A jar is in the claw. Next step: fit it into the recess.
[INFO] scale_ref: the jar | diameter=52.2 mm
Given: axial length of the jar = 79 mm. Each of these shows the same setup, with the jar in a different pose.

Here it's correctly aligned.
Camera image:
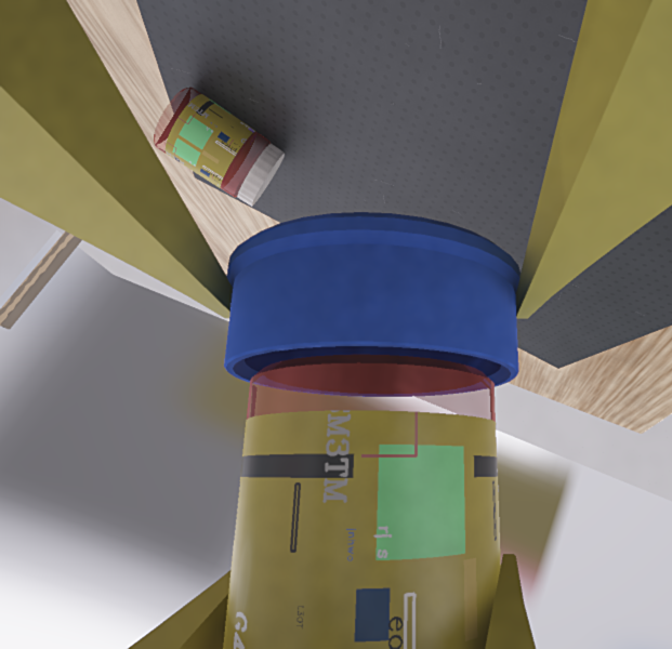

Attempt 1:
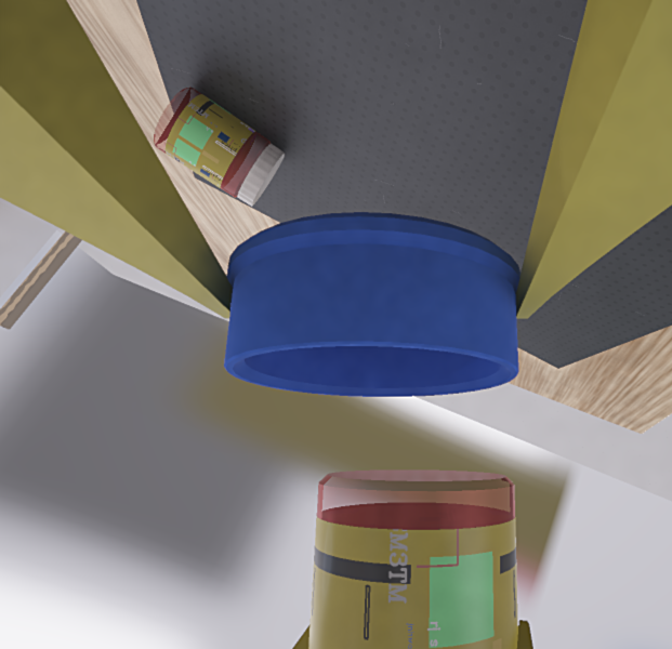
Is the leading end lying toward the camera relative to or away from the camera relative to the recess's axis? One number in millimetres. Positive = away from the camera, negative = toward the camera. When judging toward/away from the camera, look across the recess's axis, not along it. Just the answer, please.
31.9
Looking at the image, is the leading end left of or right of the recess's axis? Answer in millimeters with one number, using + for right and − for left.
10.5
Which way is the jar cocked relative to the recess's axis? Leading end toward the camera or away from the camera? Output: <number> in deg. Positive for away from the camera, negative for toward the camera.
-3
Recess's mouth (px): (375, 377)

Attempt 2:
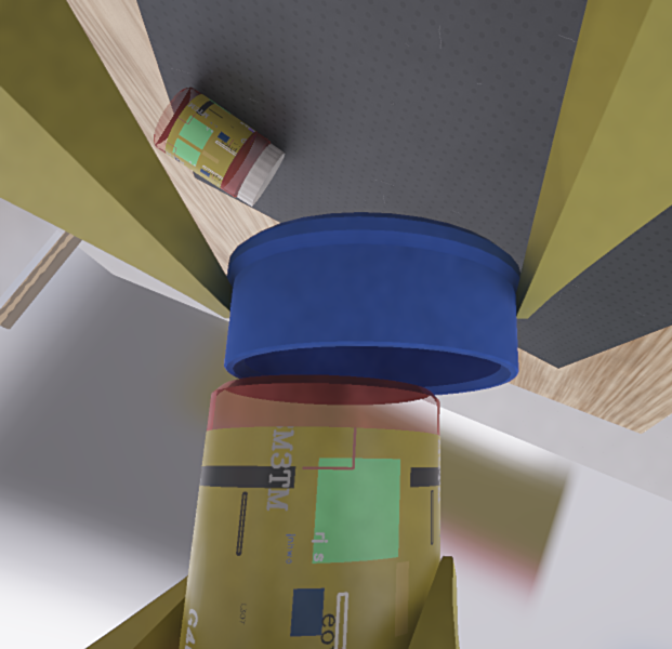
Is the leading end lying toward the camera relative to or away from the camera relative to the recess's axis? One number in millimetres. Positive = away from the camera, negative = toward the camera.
11.1
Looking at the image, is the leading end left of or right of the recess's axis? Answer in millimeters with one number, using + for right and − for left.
-10.1
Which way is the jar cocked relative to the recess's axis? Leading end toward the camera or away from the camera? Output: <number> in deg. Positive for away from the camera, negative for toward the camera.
0
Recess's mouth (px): (375, 377)

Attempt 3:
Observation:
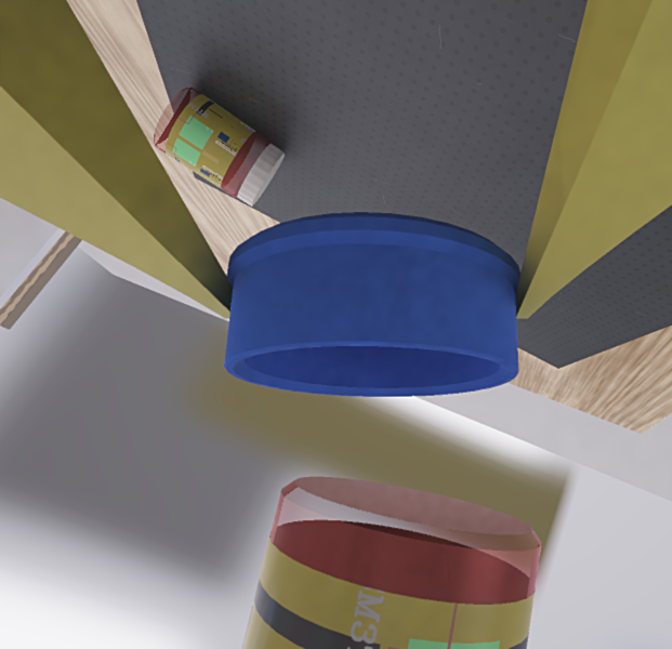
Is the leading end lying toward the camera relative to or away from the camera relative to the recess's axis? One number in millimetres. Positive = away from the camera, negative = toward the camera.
-2.9
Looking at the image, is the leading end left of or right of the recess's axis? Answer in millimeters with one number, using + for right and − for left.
8.4
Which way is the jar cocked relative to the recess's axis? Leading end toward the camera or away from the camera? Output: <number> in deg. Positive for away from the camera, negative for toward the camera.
-5
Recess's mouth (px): (375, 377)

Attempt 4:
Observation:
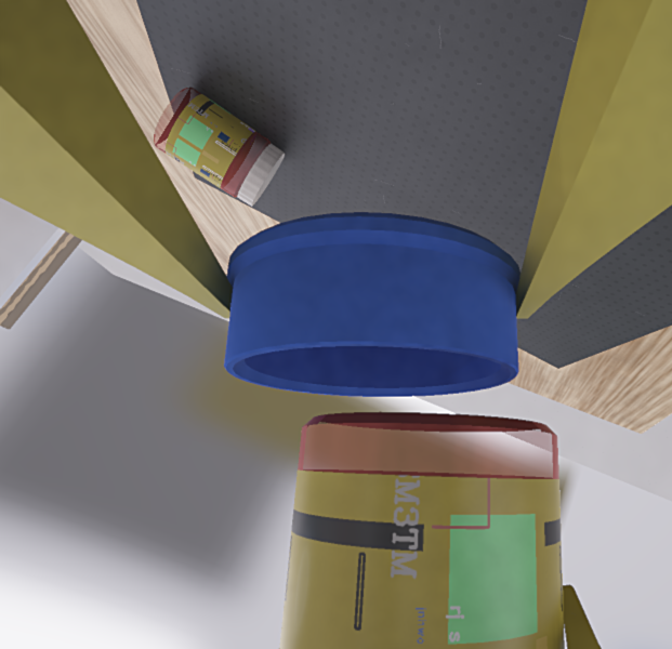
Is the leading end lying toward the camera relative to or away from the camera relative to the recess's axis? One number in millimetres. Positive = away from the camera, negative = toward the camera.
-3.7
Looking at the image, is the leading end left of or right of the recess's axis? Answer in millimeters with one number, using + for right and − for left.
11.9
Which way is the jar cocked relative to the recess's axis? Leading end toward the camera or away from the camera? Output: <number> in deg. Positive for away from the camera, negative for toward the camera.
-1
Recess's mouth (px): (375, 377)

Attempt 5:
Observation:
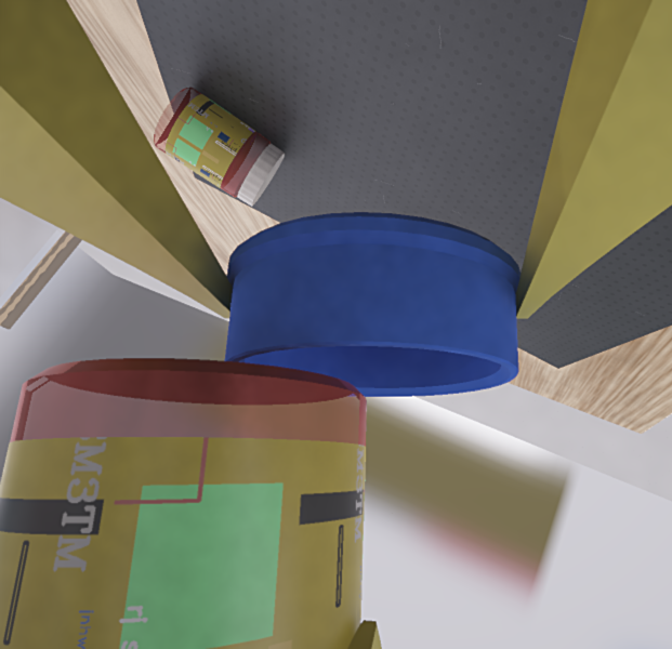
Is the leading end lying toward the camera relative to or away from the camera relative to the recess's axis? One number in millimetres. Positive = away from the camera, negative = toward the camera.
-17.0
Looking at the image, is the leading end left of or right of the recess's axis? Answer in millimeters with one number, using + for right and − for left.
-30.1
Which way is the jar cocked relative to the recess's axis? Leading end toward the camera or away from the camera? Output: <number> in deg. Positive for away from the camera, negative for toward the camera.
0
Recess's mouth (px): (375, 377)

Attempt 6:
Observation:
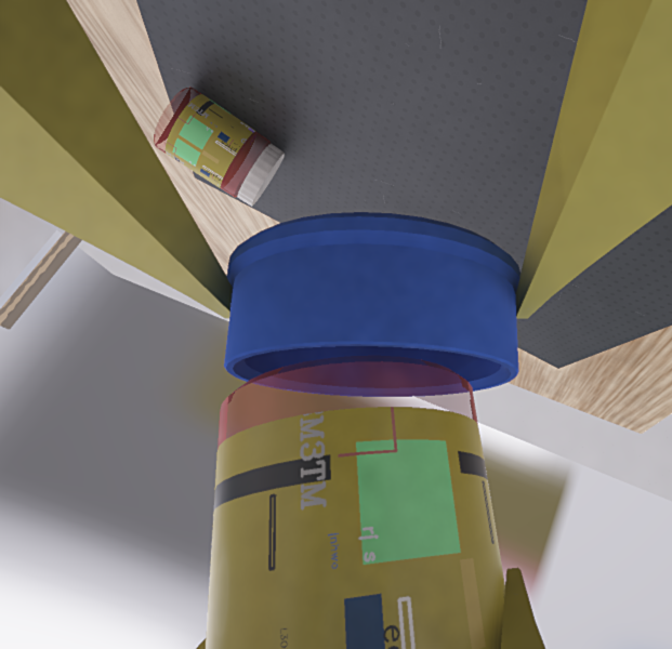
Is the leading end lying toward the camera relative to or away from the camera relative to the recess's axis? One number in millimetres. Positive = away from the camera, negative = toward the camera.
-1.1
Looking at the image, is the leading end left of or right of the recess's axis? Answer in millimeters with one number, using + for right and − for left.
-5.1
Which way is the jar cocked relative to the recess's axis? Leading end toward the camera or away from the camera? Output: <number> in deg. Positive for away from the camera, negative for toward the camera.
11
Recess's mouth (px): (375, 377)

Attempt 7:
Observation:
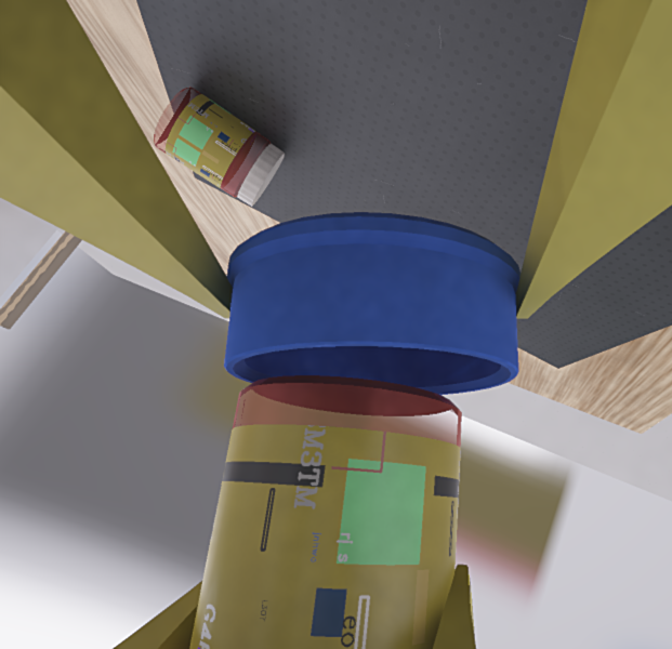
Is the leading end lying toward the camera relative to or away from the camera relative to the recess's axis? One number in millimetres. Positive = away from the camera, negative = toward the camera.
12.1
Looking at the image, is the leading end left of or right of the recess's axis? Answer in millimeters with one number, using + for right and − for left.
-4.7
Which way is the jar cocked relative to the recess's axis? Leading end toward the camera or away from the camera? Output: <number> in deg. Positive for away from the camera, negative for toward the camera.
3
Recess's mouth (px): (375, 377)
